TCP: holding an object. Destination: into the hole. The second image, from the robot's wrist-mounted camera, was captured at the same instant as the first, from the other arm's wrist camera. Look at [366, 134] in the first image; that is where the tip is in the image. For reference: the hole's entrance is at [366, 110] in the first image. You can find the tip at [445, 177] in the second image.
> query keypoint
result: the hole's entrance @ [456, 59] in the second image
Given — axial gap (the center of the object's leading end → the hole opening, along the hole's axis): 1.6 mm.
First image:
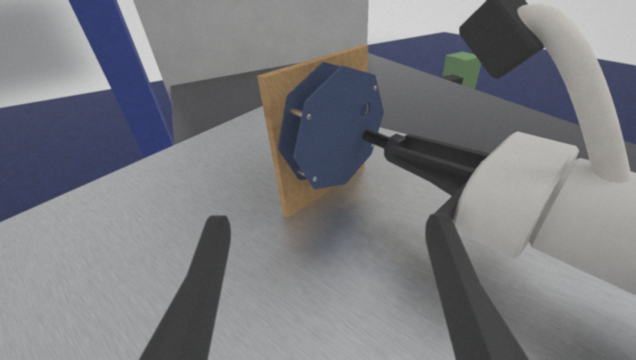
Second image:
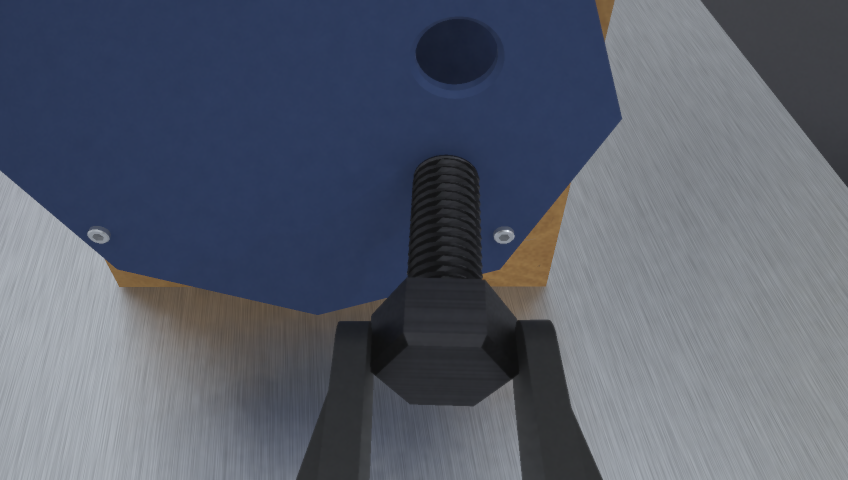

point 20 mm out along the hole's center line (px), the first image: [384, 115]
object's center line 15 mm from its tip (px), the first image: [378, 139]
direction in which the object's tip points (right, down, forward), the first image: [-0.66, -0.41, 0.63]
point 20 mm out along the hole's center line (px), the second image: [462, 146]
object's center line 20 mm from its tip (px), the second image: [444, 266]
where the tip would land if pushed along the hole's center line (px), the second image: [445, 171]
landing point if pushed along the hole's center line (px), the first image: [364, 133]

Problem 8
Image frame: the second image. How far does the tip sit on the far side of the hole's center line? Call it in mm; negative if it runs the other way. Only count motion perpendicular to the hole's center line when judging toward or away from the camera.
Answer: 23.0

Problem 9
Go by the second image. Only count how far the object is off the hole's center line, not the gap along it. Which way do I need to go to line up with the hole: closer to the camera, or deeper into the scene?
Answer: Closer to the camera.

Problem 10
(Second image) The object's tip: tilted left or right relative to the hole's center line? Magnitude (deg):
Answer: 2° right

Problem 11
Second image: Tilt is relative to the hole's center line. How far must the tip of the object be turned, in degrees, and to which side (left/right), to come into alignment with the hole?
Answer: 2 degrees, left

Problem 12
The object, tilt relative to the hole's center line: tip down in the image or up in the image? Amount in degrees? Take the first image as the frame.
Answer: 2° up
